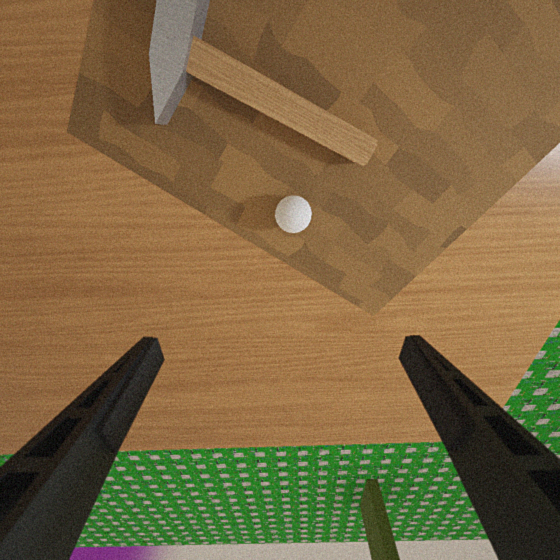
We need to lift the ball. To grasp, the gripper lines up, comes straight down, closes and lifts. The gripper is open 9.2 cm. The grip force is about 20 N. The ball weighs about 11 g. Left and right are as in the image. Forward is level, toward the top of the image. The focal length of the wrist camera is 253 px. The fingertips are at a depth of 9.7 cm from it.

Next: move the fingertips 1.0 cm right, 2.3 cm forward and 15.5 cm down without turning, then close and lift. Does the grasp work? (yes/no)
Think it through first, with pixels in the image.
Open fingertips: [238, 197] and [344, 196]
Their height above the table: 2.1 cm
Way in: clear.
The fingers overlap it by 0.8 cm from their tips.
They meet a corner or a slope.
That's too steep for friction to hold.
Answer: no
